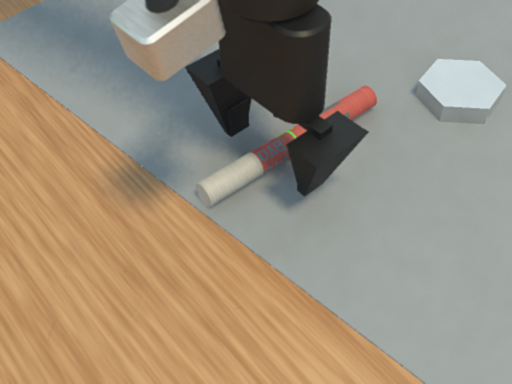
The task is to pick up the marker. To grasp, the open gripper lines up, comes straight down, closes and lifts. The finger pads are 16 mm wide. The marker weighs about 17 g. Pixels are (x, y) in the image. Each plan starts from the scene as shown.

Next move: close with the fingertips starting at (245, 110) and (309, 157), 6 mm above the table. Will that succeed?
Yes

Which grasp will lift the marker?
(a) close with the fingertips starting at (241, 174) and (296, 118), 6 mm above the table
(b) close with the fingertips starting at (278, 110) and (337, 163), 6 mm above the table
(b)

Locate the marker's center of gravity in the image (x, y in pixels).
(291, 142)
